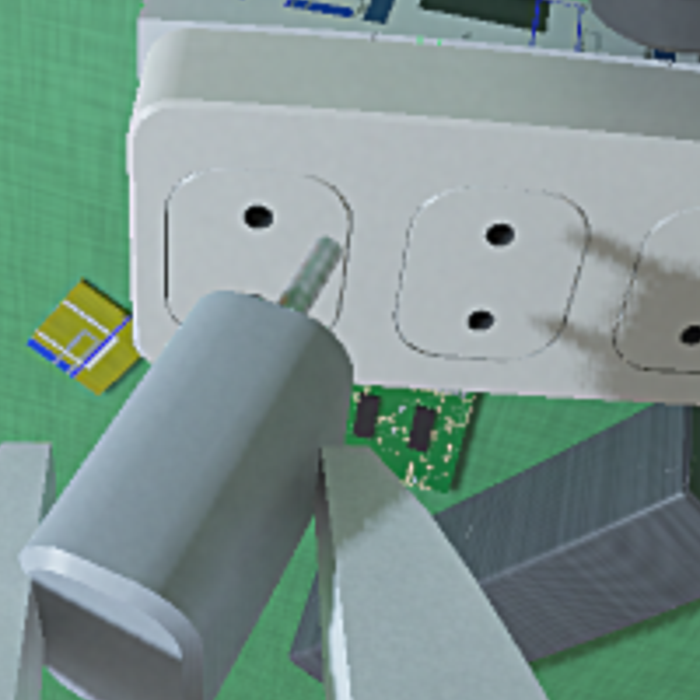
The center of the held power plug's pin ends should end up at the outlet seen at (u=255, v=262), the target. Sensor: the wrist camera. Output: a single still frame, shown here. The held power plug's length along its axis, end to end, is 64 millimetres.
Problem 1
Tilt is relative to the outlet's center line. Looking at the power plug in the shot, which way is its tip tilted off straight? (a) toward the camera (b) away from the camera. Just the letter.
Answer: a
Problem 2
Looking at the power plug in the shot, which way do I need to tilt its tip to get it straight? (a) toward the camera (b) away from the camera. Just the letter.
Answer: b
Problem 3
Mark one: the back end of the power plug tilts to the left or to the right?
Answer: left
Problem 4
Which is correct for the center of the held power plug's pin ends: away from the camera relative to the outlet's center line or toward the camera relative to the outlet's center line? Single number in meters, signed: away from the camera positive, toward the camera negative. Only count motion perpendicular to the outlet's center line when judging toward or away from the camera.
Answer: -0.014
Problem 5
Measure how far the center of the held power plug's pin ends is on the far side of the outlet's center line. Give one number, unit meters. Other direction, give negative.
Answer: -0.014
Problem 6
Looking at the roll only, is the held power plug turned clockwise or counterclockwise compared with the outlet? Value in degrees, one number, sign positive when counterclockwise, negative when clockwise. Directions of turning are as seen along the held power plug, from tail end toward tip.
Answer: 0
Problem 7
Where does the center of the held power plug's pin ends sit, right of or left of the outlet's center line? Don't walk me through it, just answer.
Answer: Right
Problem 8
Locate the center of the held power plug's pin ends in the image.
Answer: (324, 295)
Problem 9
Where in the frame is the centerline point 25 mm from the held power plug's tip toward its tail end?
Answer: (252, 418)
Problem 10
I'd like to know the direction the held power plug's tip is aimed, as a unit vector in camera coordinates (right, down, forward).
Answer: [0.47, -0.63, 0.62]
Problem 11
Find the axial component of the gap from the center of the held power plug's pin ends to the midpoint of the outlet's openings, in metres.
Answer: 0.023 m
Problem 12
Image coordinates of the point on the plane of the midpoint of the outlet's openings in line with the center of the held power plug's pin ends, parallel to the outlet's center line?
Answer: (325, 197)
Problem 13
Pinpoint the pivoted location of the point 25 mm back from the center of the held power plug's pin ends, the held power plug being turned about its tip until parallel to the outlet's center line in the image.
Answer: (322, 425)
